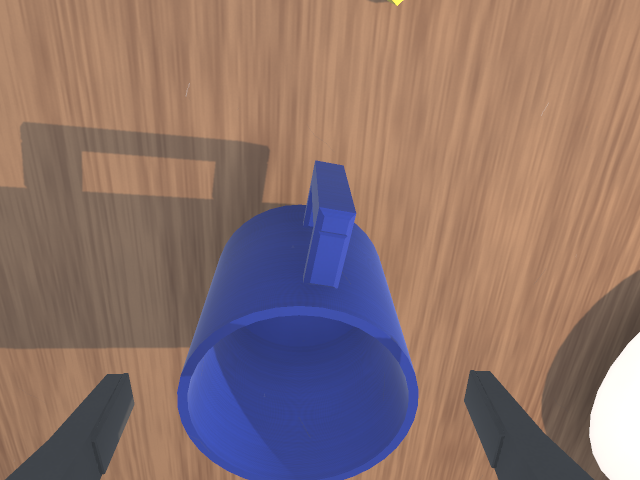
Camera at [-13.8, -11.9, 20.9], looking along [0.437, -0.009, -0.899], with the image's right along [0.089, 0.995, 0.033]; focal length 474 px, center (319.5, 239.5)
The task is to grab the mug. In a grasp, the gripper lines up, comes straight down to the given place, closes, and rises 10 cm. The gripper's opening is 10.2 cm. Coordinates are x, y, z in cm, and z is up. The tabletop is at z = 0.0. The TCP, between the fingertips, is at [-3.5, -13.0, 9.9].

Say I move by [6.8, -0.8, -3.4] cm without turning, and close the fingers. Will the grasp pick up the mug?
No.

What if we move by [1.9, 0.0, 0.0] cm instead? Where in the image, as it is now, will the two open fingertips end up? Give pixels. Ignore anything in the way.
[147, 433] and [463, 429]

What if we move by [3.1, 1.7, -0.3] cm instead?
[210, 447] and [510, 442]

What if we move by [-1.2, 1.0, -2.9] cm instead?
[180, 300] and [471, 299]

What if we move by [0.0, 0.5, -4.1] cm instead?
[179, 309] and [446, 309]
